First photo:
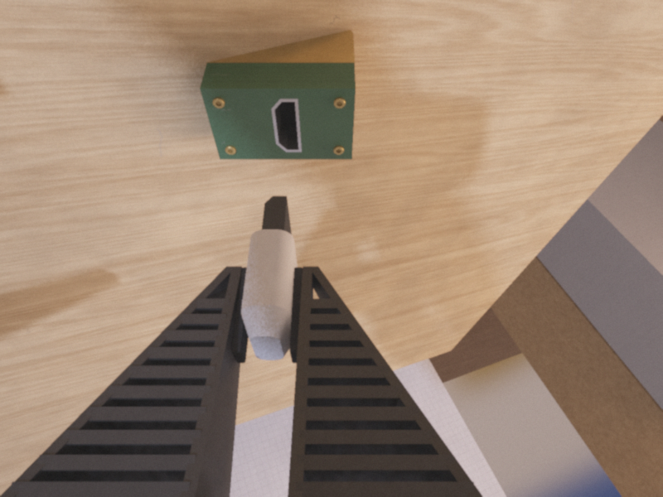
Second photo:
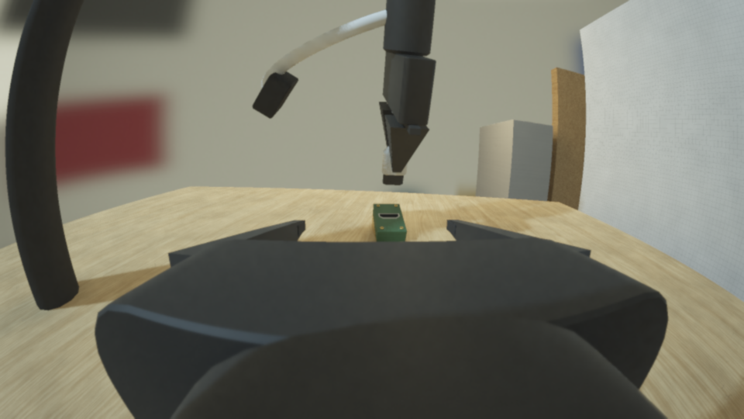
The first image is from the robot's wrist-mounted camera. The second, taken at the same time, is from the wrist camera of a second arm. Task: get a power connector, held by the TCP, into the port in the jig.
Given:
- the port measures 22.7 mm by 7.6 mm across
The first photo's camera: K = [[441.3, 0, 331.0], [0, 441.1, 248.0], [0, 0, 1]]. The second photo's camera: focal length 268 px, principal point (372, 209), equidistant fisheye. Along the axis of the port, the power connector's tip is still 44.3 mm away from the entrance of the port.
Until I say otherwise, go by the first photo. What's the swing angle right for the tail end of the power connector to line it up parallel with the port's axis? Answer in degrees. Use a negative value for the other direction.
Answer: 0
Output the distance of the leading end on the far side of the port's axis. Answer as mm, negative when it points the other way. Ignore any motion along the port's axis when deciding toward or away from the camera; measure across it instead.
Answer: -0.3
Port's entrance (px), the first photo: (286, 127)
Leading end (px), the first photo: (278, 218)
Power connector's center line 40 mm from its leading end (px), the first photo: (268, 335)
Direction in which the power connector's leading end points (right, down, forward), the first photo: [0.00, -0.82, 0.57]
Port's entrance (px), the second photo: (389, 215)
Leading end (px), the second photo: (392, 183)
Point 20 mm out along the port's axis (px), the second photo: (390, 201)
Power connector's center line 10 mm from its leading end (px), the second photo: (393, 175)
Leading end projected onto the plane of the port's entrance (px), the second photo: (389, 215)
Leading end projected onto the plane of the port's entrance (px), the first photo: (286, 126)
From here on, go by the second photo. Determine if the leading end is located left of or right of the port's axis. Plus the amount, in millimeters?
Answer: Left, 0.3 mm
